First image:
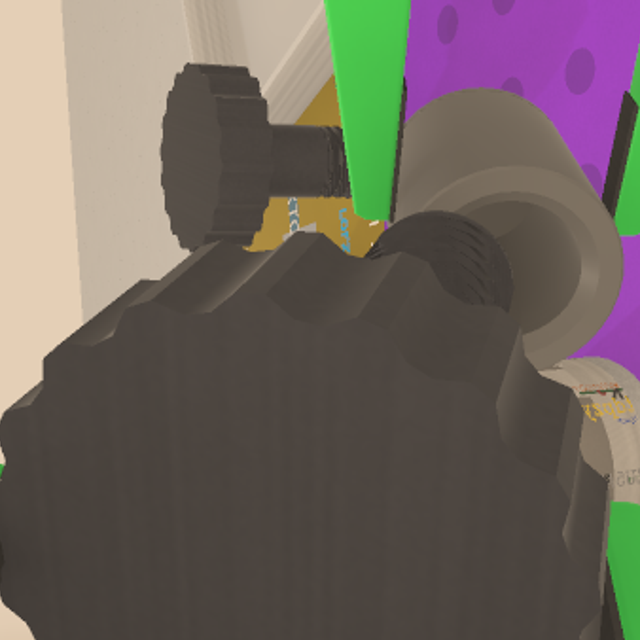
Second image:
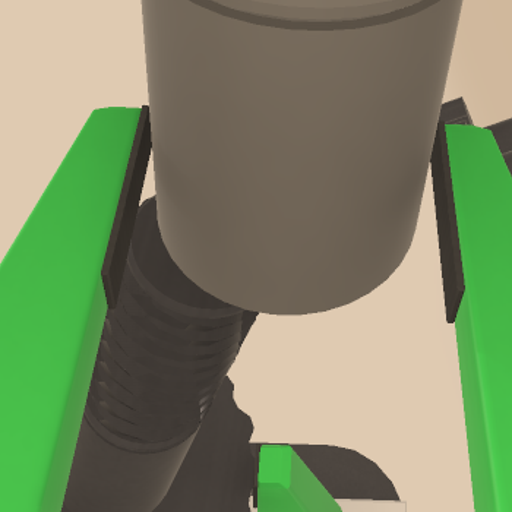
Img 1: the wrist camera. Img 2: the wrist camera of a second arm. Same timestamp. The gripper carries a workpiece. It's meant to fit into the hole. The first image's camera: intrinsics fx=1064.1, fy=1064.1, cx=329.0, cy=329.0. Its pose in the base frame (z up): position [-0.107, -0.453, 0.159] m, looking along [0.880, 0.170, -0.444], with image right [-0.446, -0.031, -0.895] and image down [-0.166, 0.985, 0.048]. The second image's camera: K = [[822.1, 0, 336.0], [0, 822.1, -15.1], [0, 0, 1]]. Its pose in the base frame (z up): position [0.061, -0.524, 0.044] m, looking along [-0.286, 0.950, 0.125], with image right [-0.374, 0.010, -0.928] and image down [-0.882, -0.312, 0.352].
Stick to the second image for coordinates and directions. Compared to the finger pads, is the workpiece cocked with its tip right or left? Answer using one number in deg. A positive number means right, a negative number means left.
16
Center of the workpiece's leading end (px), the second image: (204, 243)

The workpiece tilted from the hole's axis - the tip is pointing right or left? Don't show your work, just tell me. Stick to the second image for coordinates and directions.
Right

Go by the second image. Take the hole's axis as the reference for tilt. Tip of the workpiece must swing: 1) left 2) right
1
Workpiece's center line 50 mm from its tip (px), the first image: (334, 473)
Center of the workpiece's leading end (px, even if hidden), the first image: (439, 280)
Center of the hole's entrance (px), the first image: (508, 277)

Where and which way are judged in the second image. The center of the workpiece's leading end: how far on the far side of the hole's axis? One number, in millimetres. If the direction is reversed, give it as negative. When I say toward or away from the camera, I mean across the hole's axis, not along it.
-1
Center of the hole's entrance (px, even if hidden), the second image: (288, 200)

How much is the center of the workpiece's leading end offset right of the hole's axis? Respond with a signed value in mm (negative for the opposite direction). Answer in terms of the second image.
-10

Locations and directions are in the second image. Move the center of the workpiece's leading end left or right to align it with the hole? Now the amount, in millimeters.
Right, 10 mm
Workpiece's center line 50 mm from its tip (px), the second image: (121, 444)
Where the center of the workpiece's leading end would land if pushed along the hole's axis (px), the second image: (203, 208)
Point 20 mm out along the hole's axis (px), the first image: (531, 345)
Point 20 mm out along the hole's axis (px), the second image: (282, 297)
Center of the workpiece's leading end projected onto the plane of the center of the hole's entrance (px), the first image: (436, 260)

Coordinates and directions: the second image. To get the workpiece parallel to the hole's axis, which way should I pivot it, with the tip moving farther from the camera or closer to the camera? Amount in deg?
Closer, 1 degree

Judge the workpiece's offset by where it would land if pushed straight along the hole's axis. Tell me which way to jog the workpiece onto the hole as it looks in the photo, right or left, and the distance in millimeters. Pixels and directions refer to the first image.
Right, 9 millimeters

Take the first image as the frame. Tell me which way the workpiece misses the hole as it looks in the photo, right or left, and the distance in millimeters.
Left, 9 millimeters

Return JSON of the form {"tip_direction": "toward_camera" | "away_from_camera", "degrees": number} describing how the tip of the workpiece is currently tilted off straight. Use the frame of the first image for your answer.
{"tip_direction": "away_from_camera", "degrees": 8}
